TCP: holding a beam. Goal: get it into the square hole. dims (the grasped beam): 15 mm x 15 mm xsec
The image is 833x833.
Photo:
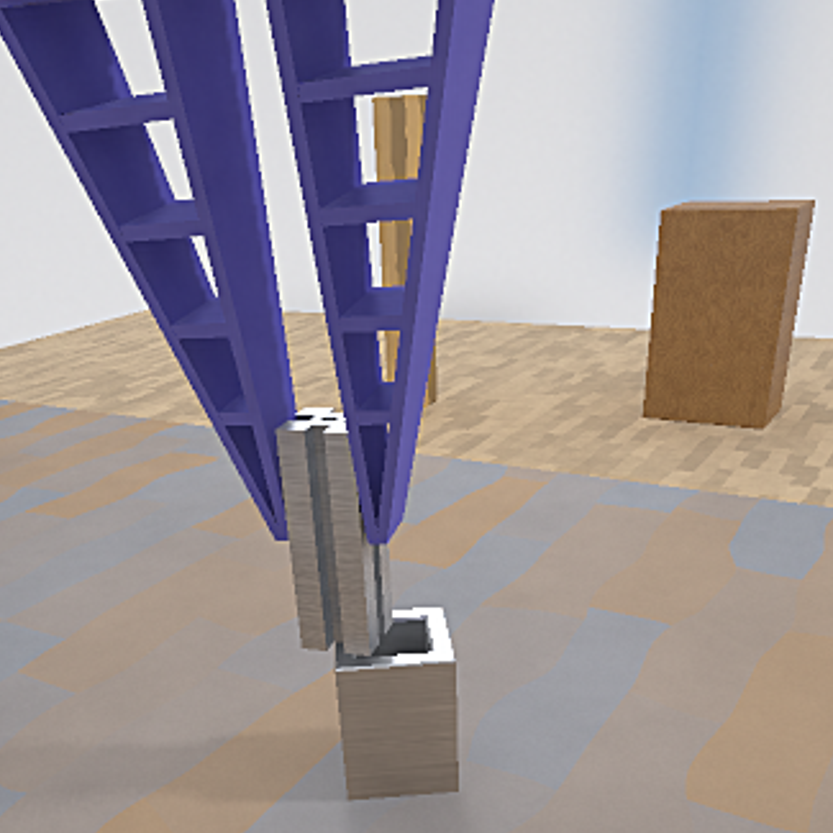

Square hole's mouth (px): x=391, y=636
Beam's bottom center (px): x=348, y=635
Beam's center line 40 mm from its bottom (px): x=331, y=446
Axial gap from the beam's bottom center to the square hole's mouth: 1.1 mm
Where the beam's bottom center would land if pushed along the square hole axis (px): x=348, y=639
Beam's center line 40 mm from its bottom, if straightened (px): x=331, y=446
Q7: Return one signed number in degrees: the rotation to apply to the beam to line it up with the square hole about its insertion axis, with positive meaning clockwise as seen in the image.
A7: -22
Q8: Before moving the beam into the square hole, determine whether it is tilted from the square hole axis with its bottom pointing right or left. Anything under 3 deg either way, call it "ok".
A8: ok
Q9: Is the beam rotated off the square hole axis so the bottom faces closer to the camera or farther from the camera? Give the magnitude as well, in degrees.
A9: 0 deg
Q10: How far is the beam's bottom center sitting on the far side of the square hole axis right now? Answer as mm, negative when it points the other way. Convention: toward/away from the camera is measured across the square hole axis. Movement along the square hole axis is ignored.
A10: -0.2
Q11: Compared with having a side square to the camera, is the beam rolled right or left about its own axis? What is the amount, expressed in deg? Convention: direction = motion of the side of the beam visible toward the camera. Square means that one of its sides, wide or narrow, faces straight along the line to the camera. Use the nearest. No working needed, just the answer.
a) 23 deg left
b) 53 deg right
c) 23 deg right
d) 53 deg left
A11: a
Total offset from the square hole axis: 9.1 mm
